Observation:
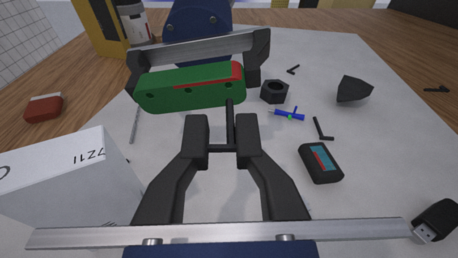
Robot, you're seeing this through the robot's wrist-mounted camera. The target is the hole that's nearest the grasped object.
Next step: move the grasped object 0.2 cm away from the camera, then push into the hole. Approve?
Not yet. That move goes the wrong way. Roll the grasped object 12° counterclockwise, as seen from its tail end. Shift the grasped object 0.2 cm toward the camera. Then slide it straight in.
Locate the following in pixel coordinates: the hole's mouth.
(228, 85)
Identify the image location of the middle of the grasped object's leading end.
(229, 100)
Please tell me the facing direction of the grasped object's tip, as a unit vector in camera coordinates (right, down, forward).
[-0.03, -0.80, 0.60]
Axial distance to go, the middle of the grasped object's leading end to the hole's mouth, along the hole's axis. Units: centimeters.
1.0 cm
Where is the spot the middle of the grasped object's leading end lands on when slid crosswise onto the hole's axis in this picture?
(228, 97)
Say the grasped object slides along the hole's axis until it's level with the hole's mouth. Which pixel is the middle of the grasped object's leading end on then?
(228, 88)
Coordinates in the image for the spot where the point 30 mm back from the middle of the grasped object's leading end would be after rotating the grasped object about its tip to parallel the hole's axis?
(230, 145)
